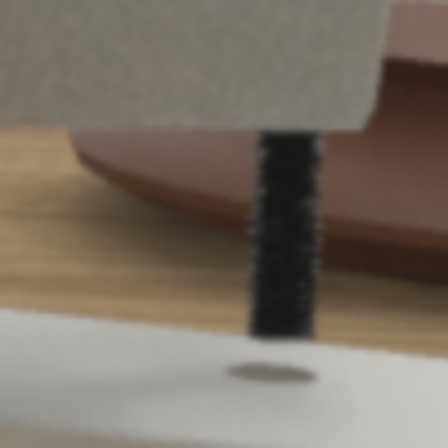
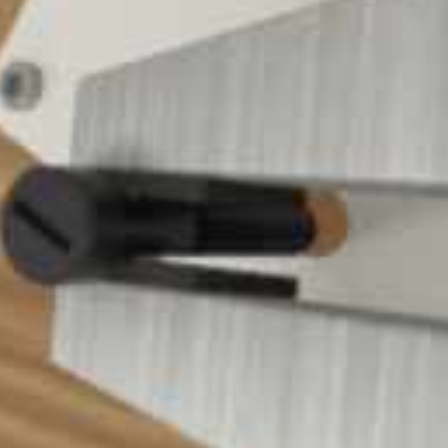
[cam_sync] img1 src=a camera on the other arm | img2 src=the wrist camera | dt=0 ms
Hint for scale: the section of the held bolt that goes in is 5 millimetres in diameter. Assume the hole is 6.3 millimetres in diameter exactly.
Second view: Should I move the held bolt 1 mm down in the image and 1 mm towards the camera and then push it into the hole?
Not yet. That move goes the wrong way. Swing the held bolt's tail end 2° up in the image, pivoting on its tip. Shift the held bolt 1 mm up in the image and 1 mm towards the camera. Then slide it straight in.
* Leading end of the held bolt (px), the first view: [280, 337]
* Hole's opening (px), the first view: [271, 373]
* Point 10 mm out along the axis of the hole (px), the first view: [283, 227]
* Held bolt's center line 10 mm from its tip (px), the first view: [287, 190]
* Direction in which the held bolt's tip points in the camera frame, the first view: [-0.05, 0.99, 0.11]
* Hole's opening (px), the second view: [316, 222]
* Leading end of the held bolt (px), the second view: [293, 229]
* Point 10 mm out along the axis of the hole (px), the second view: [246, 216]
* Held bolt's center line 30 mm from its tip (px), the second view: [69, 225]
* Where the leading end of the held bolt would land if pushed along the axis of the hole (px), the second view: [309, 230]
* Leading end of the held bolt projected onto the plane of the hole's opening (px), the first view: [278, 371]
